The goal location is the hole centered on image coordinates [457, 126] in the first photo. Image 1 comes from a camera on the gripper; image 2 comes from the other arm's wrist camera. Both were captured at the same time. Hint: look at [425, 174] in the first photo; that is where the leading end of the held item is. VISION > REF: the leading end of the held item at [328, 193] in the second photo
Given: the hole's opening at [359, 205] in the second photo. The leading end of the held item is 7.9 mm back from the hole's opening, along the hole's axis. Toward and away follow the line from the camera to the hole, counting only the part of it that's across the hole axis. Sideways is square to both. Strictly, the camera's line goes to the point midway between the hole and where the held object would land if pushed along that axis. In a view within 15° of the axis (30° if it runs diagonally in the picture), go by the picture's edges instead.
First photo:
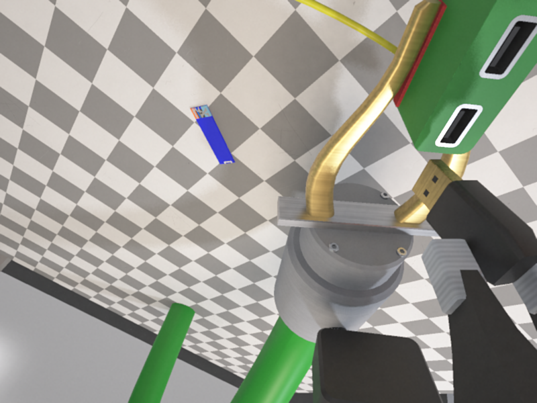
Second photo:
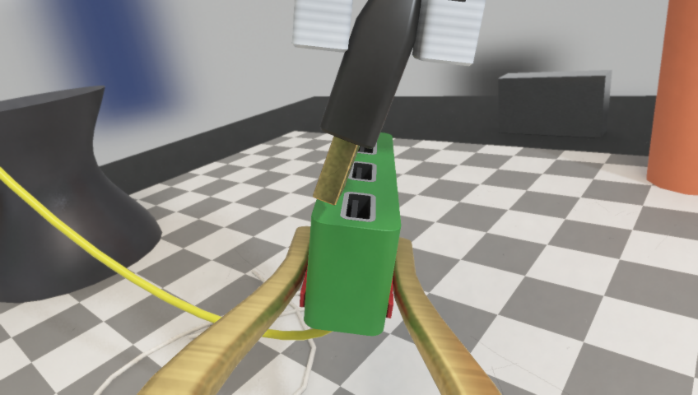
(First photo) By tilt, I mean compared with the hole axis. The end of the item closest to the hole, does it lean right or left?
It leans left.

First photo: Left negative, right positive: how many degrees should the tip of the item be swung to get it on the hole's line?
15°

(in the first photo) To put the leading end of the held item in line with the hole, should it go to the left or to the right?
Right

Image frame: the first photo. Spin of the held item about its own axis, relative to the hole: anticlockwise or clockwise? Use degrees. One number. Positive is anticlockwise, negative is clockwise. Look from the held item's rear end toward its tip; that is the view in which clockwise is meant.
-5

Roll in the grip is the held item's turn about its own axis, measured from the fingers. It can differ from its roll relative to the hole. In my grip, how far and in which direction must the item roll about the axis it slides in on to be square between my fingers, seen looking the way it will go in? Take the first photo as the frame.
10° counterclockwise

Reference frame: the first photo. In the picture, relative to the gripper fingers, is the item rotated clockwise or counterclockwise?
It's rotated clockwise.

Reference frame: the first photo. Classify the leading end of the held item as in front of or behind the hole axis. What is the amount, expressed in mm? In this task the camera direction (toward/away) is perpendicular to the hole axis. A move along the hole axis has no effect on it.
4.9 mm behind
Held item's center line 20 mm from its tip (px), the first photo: [468, 219]
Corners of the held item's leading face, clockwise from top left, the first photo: [429, 158], [441, 158], [422, 189], [410, 189]
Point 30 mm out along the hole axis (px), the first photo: [505, 202]
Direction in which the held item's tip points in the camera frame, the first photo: [-0.24, -0.67, 0.71]
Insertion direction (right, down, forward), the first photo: [0.01, -0.76, 0.66]
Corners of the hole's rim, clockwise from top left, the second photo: [349, 193], [371, 196], [370, 219], [345, 216]
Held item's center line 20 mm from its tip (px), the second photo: [365, 93]
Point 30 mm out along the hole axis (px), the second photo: [375, 70]
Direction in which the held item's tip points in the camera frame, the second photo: [-0.34, 0.90, 0.28]
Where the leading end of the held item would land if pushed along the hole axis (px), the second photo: [325, 229]
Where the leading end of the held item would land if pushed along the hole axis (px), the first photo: [418, 158]
